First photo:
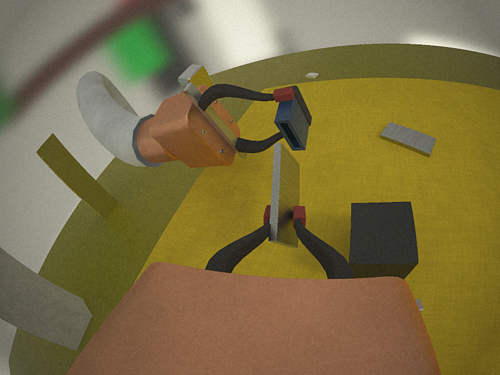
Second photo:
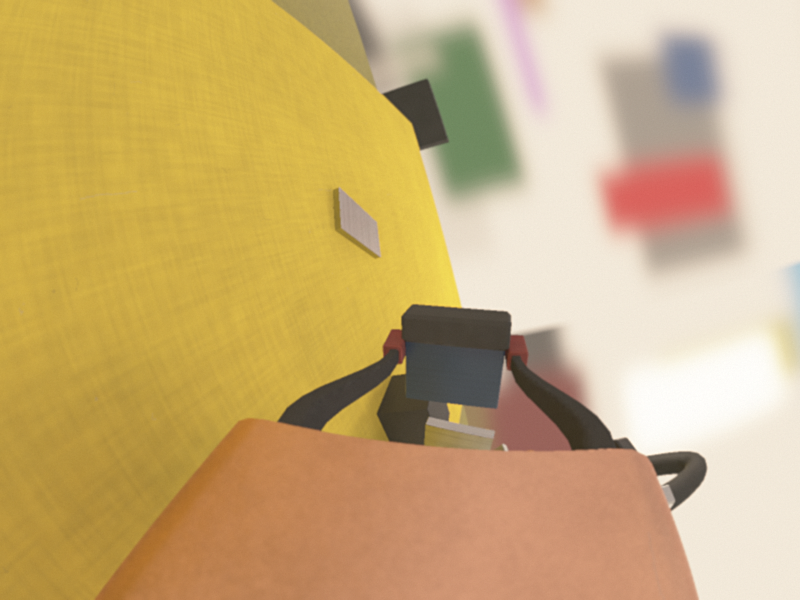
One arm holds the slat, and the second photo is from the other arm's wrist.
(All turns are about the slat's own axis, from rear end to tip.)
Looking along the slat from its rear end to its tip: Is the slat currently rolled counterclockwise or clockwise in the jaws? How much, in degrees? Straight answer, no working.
24 degrees counterclockwise
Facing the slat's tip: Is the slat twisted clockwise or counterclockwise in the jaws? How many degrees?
24 degrees clockwise
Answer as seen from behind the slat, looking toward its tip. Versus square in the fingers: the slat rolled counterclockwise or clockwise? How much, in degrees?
24 degrees counterclockwise
